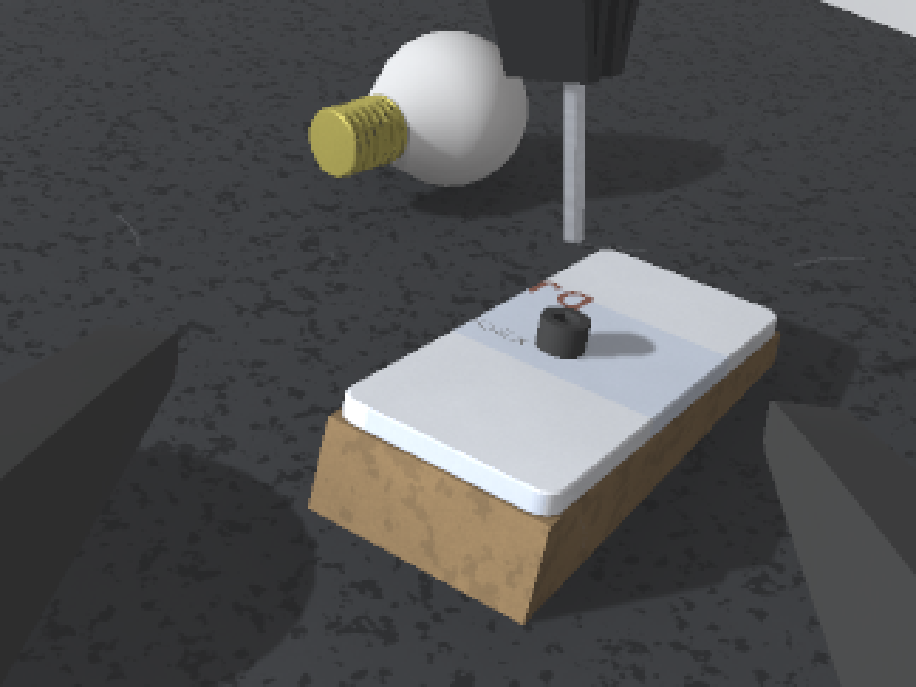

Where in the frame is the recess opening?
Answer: [566, 317]
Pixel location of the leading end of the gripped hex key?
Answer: [574, 240]
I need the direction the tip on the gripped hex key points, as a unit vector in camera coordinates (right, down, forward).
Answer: [0.02, 0.96, 0.27]
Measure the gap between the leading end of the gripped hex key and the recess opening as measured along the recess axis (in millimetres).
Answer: 14.9
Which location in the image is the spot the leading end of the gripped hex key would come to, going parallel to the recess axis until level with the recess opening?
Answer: [558, 314]
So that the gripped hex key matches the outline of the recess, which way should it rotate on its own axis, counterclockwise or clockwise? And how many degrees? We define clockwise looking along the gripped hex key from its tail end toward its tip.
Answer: Hard to tell from this view: probably between 11 degrees clockwise and 45 degrees counterclockwise. A closer look or another angle would help.
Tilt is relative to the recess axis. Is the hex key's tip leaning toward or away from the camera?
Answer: It's leaning toward the camera.
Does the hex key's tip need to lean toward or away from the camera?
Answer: It needs to lean away from the camera.
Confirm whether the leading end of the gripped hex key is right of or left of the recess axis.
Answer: Left
